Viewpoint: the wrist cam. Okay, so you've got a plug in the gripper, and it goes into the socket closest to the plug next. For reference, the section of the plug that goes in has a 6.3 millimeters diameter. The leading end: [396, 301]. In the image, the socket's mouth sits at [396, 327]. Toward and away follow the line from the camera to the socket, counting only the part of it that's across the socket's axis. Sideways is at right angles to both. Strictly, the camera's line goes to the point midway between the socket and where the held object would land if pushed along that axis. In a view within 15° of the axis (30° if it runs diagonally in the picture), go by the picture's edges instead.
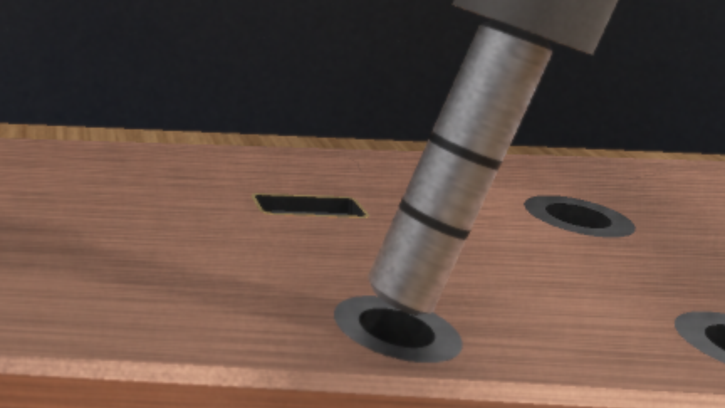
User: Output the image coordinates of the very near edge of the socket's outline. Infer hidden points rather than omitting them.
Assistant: [394, 345]

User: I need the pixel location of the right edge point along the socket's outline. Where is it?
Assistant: [435, 337]

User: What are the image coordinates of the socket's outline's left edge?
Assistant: [358, 318]

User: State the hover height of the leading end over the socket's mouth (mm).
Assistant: 3

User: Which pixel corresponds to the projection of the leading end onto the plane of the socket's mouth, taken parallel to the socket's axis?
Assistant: [393, 326]

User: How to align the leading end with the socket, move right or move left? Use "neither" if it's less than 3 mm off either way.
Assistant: neither

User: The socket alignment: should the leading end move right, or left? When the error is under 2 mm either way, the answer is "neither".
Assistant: neither

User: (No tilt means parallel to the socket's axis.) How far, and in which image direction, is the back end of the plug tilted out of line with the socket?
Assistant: 16.4° to the right

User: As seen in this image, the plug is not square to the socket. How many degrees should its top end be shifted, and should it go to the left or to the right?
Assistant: 16.4 degrees, to the left

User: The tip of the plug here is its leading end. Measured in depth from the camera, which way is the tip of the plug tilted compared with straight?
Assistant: Toward the camera

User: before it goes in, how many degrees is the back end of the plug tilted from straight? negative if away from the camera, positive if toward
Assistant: -12.0°
